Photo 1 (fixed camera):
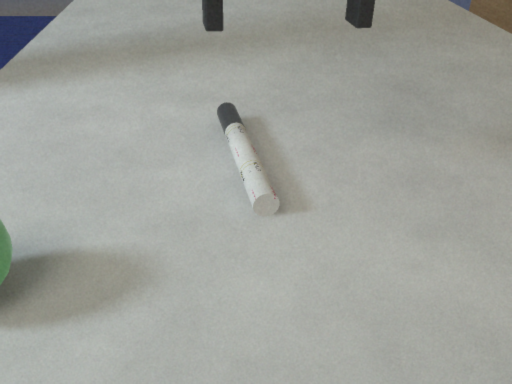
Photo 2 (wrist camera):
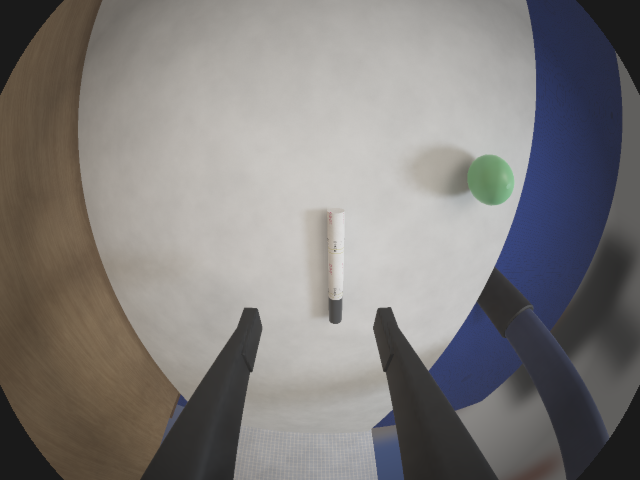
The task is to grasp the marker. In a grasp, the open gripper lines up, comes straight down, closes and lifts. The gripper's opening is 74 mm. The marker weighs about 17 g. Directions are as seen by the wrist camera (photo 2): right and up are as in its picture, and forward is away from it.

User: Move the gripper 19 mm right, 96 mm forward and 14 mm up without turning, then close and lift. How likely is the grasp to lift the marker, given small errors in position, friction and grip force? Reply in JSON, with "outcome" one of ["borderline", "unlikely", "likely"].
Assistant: {"outcome": "borderline"}

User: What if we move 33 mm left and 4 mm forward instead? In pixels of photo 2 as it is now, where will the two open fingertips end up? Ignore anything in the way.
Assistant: [218, 313] and [324, 318]

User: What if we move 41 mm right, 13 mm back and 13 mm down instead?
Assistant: [324, 347] and [436, 336]

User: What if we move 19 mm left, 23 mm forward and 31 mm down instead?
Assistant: [248, 343] and [341, 346]

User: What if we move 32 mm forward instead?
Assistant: [271, 305] and [365, 304]

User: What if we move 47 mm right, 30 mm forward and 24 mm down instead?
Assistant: [331, 334] and [417, 328]

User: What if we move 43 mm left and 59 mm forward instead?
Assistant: [233, 294] and [311, 296]

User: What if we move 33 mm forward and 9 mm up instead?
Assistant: [270, 293] and [365, 293]

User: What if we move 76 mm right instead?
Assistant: [377, 318] and [468, 307]
